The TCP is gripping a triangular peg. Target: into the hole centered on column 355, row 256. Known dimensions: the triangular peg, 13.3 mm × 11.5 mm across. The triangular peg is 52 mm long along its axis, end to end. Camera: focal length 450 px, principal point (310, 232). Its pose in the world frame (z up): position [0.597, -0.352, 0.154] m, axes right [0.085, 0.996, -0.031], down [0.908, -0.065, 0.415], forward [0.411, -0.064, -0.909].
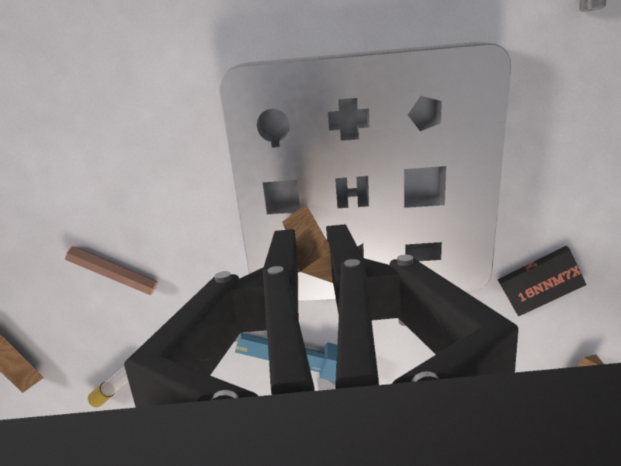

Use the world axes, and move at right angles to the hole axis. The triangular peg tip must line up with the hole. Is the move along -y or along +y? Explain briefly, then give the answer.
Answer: Move right ≈ 25.6 mm, along [0.06, 1.00, 0.00]
Move farther from the camera ≈ 20.2 mm, along [1.00, -0.06, 0.00]
y: 25.6 × 1.0 + 20.2 × -0.06 = 24.4 mm
=> +y
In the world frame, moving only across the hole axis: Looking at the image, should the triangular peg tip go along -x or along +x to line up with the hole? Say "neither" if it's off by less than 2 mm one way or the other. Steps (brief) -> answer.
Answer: Move right ≈ 25.6 mm, along [0.06, 1.00, 0.00]
Move farther from the camera ≈ 20.2 mm, along [1.00, -0.06, 0.00]
x: 25.6 × 0.06 + 20.2 × 1.0 = 21.7 mm
=> +x
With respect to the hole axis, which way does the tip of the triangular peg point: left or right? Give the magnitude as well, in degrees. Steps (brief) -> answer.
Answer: Tip at (299, 219)
50 mm back along its center line: (321, 266)
If it were straight, that would be at (291, 275)
The difference has a component of 30.1 px right
At about 2.9 px/mm, that's 30.1 / 2.9 = 10.4 mm
Its rear end leans asin(10.4 / 50) = 12° that way, so its tip points left
=> Left, 12°
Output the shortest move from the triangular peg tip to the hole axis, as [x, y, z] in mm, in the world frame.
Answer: [21.7, 24.4, 0.0]
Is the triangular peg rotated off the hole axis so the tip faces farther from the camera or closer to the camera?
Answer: Farther
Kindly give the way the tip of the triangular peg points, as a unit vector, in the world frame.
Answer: [0.05, -0.21, -0.98]
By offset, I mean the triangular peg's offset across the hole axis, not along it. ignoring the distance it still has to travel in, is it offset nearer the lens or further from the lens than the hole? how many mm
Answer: nearer the lens, 20.2 mm
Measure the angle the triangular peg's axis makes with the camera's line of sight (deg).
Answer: 21°
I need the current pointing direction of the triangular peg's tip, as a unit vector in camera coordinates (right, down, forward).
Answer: [-0.18, -0.35, 0.92]
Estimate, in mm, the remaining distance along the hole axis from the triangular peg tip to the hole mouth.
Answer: 2.6 mm
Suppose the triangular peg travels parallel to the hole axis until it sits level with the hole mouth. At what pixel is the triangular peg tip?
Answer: (299, 217)
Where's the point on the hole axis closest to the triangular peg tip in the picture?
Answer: (355, 258)
